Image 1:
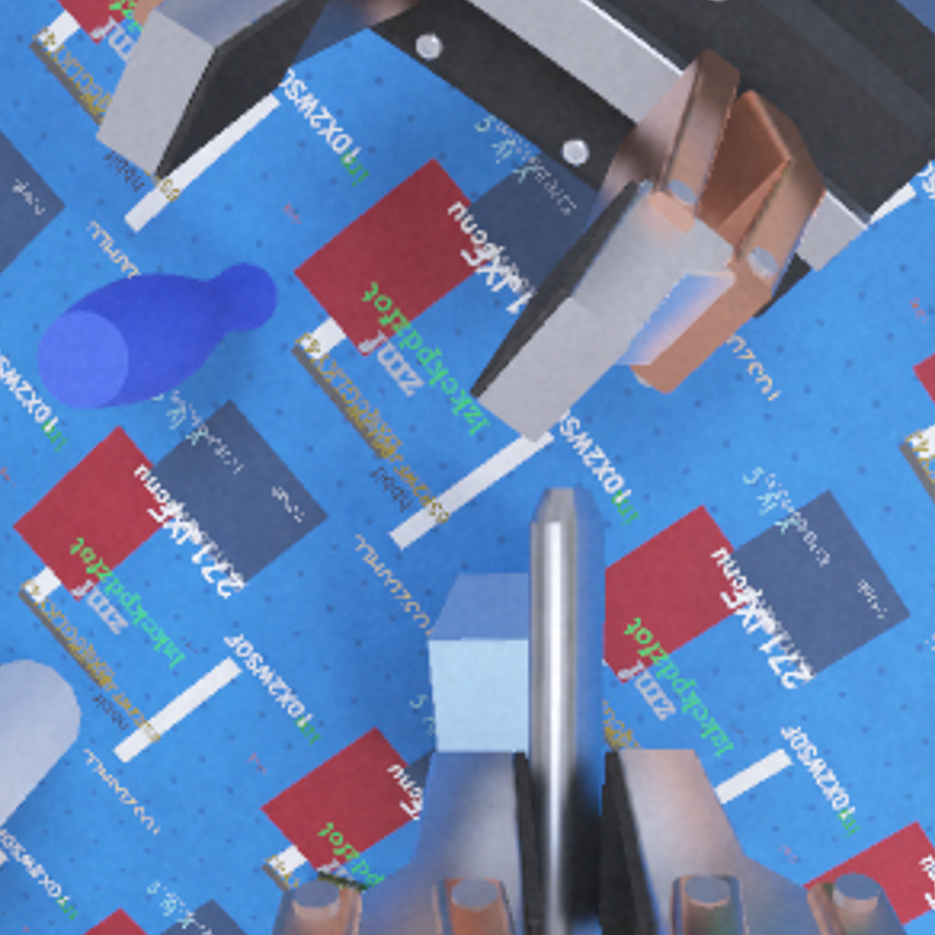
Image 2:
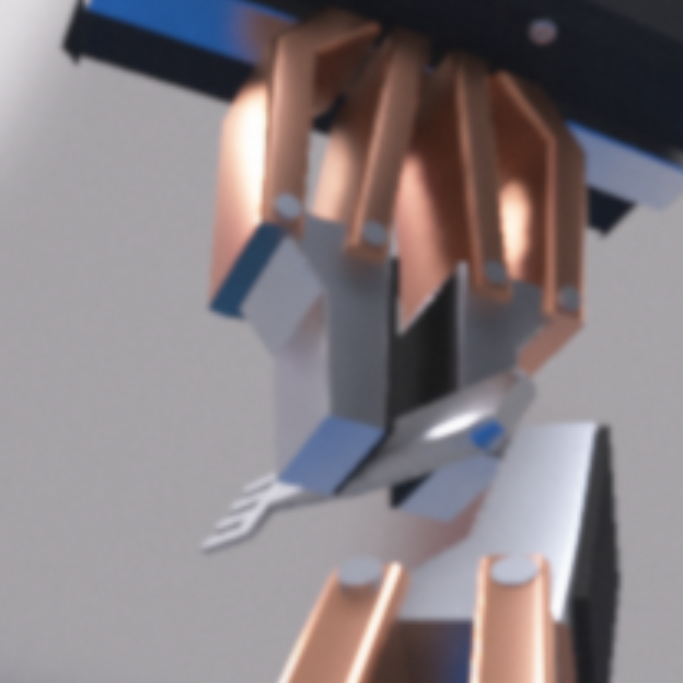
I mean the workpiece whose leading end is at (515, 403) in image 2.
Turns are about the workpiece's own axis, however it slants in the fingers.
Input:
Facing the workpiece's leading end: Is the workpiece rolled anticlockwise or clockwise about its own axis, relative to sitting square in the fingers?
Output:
clockwise
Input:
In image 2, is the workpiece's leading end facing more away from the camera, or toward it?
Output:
toward
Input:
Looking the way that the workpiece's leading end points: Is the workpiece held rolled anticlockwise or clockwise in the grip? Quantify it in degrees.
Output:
28° anticlockwise
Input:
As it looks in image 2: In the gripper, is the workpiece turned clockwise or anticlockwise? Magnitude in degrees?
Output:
28° clockwise
